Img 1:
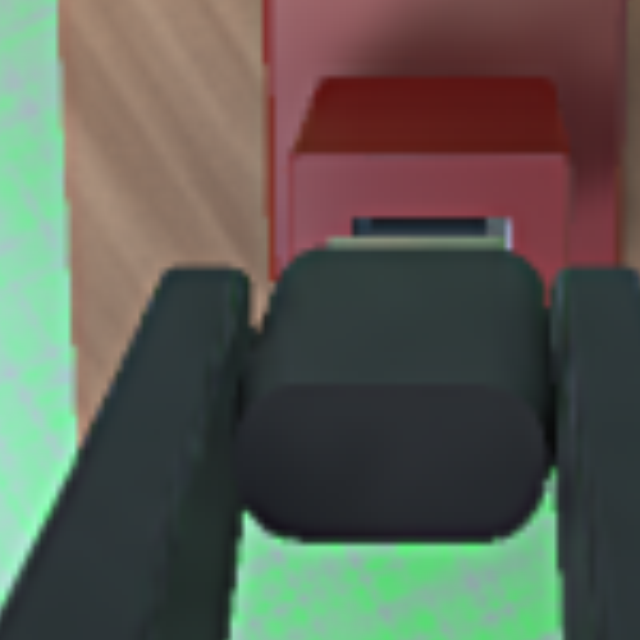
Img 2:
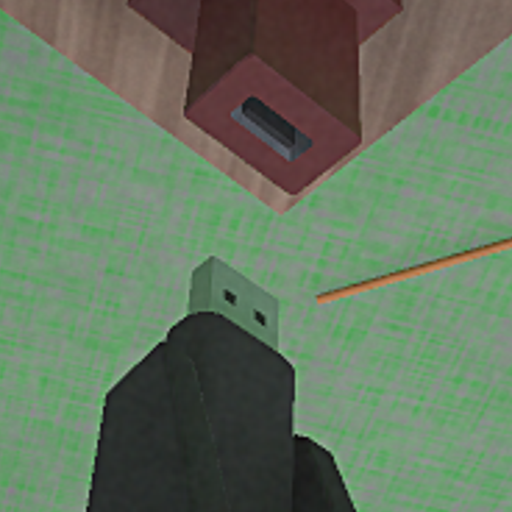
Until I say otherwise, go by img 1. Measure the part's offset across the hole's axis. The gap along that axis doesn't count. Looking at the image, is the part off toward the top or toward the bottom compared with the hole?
It's off toward the top of the image.
